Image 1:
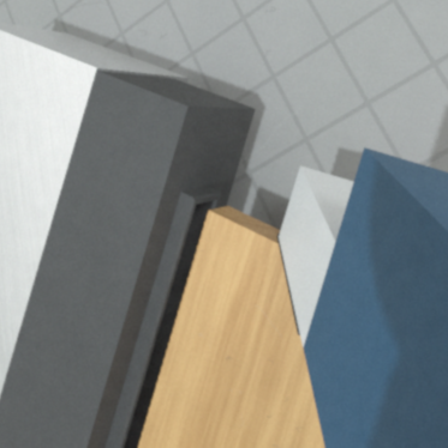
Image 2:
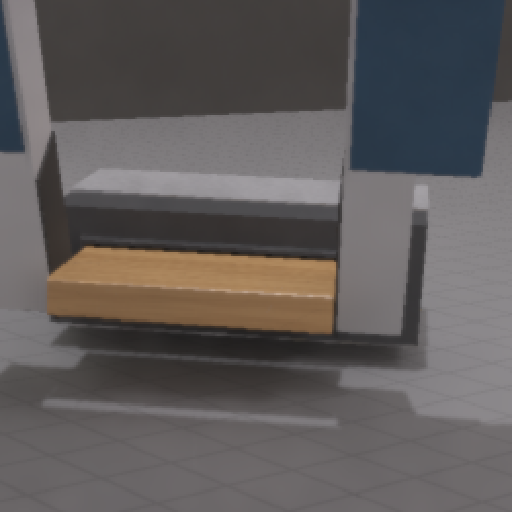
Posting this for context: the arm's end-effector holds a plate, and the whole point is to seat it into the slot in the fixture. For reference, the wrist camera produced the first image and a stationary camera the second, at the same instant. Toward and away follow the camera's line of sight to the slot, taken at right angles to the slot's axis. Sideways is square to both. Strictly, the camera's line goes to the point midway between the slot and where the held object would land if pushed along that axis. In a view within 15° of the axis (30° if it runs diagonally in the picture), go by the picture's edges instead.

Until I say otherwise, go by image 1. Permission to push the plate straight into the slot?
Yes. It's lined up and straight, so push it straight in.
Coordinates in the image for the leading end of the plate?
[175, 350]
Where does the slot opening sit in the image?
[164, 345]
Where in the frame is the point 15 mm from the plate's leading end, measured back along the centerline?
[247, 396]
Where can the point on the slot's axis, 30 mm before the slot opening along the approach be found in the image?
[315, 441]
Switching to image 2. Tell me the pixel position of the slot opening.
[212, 269]
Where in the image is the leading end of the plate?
[212, 270]
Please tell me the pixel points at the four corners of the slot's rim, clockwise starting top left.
[85, 243], [343, 258], [340, 295], [85, 279]
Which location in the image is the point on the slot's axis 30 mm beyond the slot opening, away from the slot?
[192, 298]
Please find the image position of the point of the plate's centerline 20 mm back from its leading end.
[199, 289]
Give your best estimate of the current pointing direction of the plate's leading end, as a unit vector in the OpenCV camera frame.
[0.13, -0.33, 0.93]
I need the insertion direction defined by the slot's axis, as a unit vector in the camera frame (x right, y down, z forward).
[0.13, -0.34, 0.93]
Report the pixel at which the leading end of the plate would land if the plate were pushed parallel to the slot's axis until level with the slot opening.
[213, 268]
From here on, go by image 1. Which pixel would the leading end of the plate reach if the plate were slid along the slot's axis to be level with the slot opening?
[164, 344]
